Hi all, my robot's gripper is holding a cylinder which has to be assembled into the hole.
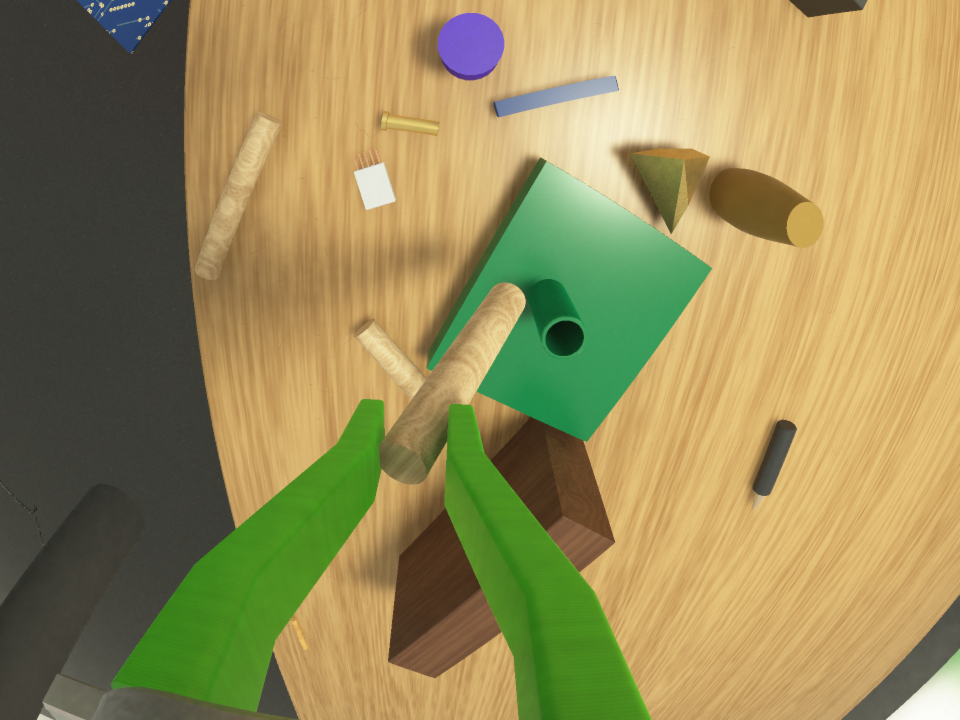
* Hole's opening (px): (564, 338)
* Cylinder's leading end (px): (507, 299)
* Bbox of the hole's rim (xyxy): [545, 320, 583, 356]
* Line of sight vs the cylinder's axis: 32°
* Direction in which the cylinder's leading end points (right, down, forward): [0.33, -0.54, 0.77]
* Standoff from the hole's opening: 4.2 mm
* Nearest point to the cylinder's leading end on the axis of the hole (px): (566, 343)
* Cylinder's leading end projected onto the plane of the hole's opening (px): (506, 295)
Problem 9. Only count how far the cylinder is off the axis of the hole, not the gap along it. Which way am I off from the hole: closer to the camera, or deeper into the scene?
Closer to the camera.
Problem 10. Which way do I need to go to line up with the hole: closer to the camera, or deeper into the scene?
Deeper into the scene.
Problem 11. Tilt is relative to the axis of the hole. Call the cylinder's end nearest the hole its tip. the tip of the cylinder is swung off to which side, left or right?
right
